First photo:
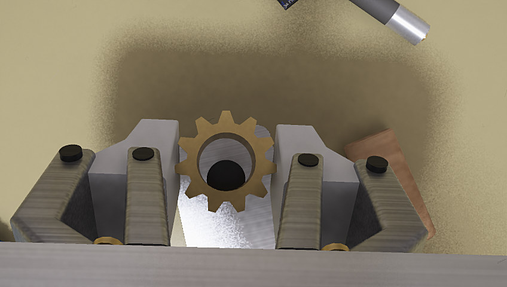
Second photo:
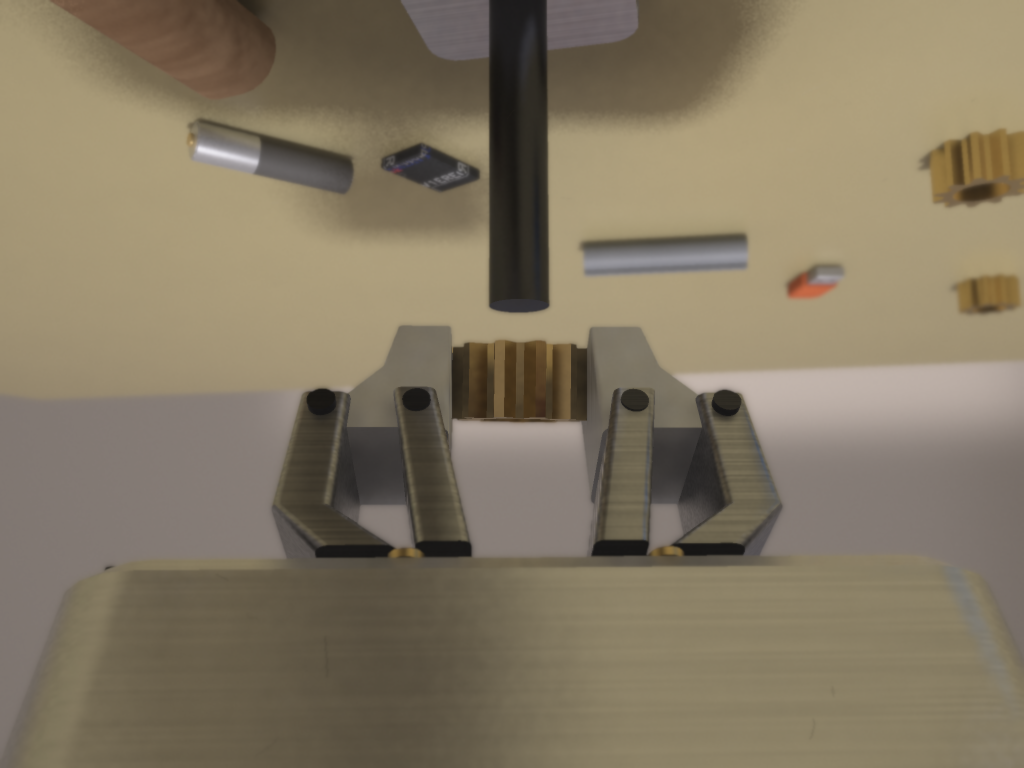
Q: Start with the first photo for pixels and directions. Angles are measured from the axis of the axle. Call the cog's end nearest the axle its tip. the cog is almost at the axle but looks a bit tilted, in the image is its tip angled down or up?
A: its tip is angled down.
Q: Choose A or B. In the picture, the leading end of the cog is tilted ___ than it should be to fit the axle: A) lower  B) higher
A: A
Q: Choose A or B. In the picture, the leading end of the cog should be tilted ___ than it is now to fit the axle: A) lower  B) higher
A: B
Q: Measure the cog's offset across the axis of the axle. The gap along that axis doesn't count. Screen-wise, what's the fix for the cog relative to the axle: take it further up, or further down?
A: Take it further down on the screen.
